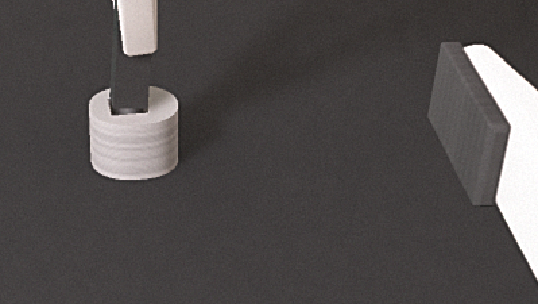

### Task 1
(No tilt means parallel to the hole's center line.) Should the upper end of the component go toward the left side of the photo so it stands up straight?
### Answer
Yes

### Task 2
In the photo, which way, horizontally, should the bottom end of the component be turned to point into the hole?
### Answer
Right

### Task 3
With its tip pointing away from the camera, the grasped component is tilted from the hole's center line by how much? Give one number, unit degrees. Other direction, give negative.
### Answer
-8

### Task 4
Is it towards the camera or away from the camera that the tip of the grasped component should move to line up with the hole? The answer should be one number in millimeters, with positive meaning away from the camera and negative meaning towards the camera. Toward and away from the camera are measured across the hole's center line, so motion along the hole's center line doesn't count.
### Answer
0.7

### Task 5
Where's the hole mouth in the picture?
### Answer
(127, 105)

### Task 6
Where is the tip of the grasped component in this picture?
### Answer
(128, 102)

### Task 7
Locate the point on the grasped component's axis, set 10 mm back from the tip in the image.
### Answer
(130, 65)

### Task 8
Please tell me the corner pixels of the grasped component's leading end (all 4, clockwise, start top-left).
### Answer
(109, 96), (142, 97), (147, 108), (113, 108)

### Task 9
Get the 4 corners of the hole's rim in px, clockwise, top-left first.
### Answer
(107, 98), (143, 95), (148, 112), (111, 115)

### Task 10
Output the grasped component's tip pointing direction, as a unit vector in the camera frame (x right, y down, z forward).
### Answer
[-0.04, 0.95, 0.32]

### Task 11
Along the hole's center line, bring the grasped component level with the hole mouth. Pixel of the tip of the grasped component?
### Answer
(128, 106)
